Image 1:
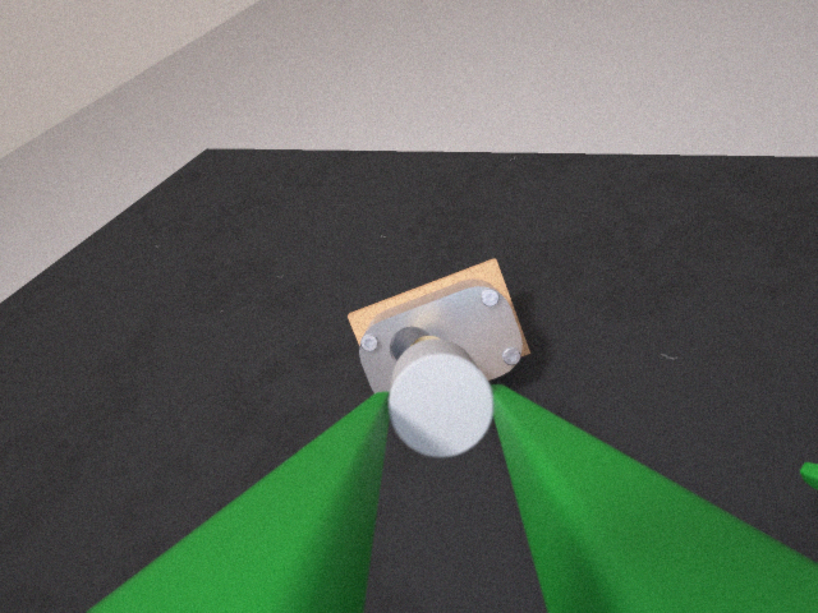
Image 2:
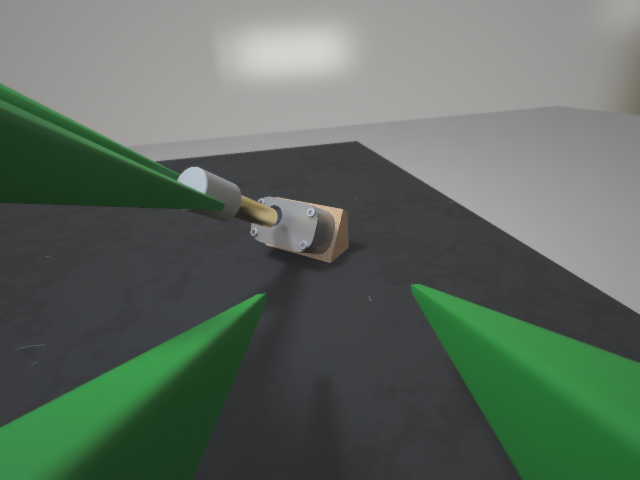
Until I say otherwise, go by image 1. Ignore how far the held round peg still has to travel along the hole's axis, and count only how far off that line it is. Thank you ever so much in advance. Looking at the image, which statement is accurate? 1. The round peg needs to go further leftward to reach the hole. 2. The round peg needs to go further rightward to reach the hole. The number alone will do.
1

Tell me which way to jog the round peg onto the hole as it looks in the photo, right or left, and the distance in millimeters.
Left, 5.8 millimeters

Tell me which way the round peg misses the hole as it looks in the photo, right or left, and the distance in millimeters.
Right, 5.8 millimeters

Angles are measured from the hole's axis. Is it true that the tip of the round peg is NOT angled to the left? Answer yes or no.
no

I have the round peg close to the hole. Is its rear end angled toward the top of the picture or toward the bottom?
Top
